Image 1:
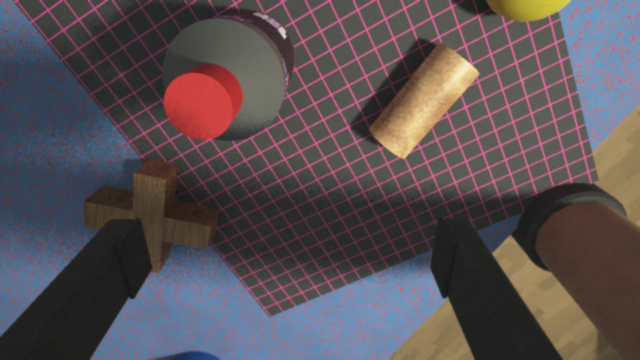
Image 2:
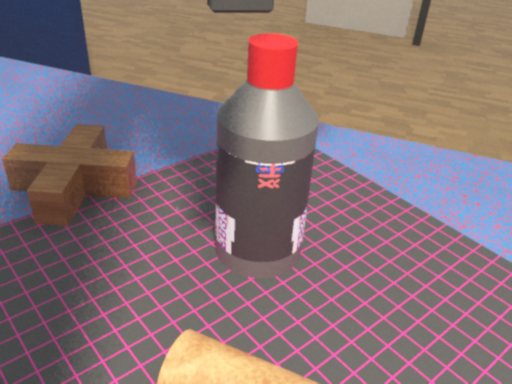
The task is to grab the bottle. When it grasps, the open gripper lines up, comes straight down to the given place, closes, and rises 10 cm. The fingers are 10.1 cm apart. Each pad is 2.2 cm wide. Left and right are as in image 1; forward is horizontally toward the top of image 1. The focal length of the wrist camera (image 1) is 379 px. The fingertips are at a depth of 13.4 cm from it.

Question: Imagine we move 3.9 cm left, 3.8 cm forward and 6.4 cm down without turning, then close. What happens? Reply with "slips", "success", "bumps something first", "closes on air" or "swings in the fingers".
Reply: success
